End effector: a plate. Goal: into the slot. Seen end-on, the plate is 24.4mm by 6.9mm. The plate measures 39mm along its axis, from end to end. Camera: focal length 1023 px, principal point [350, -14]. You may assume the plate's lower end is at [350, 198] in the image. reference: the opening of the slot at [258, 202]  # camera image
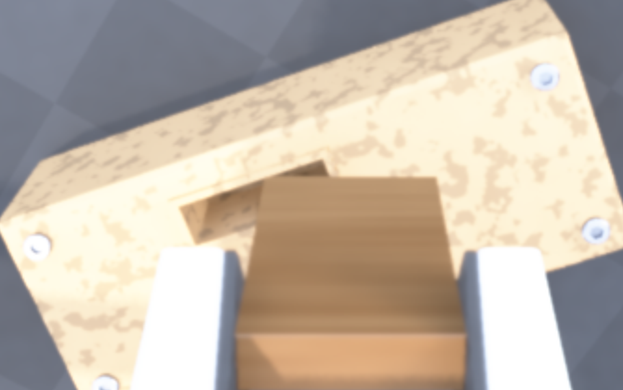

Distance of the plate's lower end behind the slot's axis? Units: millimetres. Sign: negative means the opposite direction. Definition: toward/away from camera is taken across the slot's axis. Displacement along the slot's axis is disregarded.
-11.5
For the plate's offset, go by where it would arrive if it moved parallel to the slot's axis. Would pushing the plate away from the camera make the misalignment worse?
No
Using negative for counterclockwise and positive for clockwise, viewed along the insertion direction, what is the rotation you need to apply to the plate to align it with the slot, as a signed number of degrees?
-20°
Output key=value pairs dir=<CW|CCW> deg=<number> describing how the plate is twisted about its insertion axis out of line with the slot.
dir=CW deg=20
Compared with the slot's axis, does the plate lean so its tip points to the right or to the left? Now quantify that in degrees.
0°
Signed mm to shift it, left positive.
13.9 mm
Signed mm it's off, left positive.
-13.9 mm
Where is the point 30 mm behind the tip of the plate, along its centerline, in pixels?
[350, 316]
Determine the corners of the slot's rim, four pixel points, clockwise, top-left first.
[177, 206], [322, 158], [339, 199], [195, 246]
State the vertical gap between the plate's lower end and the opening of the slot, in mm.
18.4 mm
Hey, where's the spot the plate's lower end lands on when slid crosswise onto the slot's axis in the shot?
[247, 260]
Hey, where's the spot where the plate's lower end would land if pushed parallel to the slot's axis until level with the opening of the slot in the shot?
[350, 146]
